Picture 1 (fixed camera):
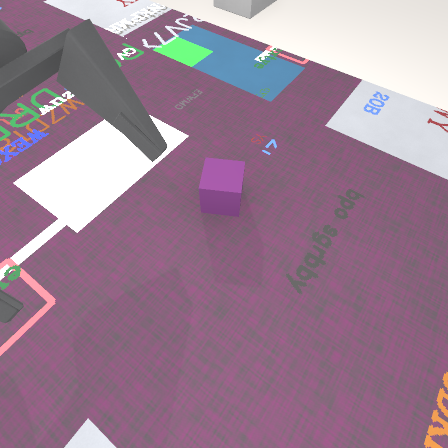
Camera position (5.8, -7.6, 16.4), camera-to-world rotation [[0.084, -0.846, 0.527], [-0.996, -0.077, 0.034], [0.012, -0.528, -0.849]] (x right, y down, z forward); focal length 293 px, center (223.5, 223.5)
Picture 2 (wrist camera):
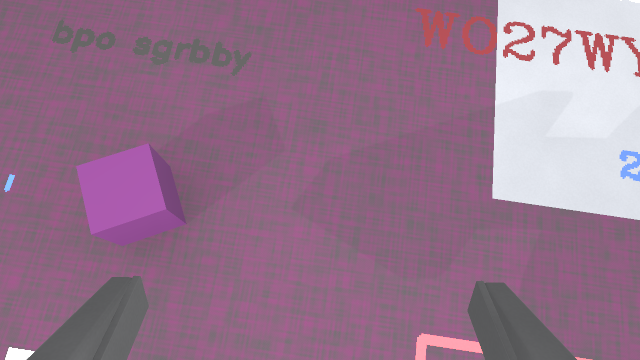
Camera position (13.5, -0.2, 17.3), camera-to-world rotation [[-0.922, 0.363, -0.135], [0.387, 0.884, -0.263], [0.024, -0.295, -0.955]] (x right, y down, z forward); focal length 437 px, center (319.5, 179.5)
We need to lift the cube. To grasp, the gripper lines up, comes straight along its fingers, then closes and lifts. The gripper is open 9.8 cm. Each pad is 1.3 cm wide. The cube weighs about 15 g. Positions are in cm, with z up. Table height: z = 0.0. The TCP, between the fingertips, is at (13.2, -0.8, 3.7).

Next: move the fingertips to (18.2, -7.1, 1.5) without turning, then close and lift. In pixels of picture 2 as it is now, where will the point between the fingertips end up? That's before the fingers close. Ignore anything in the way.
(122, 187)

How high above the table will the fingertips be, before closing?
1.5 cm

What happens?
It's held firmly, and lifts cleanly.

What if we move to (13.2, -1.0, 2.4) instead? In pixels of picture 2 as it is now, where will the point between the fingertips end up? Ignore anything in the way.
(307, 290)
